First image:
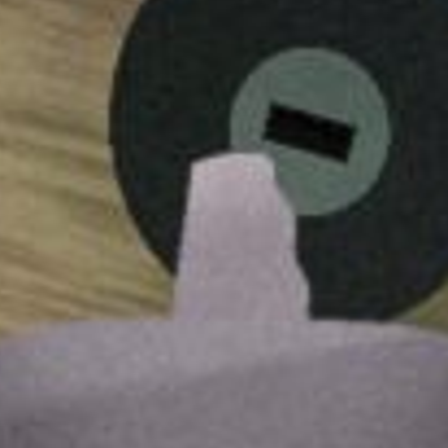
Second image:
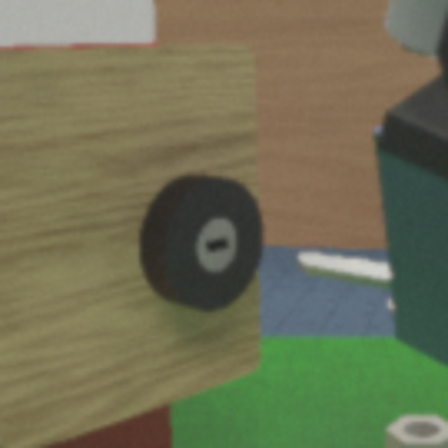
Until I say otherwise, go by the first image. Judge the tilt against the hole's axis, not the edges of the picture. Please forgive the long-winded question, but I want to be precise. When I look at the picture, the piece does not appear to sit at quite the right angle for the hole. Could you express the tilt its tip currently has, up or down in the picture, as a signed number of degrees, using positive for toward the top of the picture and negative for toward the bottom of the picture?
+5°
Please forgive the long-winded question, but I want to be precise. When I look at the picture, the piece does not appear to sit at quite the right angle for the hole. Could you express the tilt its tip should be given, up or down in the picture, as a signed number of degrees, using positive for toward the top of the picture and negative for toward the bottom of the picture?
-5°
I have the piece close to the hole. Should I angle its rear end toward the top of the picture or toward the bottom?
Top
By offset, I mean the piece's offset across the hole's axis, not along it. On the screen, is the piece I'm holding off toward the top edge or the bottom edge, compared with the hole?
top
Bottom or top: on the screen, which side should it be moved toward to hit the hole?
bottom
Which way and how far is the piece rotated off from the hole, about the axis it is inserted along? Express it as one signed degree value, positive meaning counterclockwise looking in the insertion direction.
+13°
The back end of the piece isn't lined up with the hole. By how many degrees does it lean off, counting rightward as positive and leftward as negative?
+8°
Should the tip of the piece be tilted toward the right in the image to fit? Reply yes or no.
yes
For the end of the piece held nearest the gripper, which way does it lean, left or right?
right
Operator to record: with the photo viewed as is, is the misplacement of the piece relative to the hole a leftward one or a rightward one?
Leftward
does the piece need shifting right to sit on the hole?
yes
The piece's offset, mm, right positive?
-1.0 mm
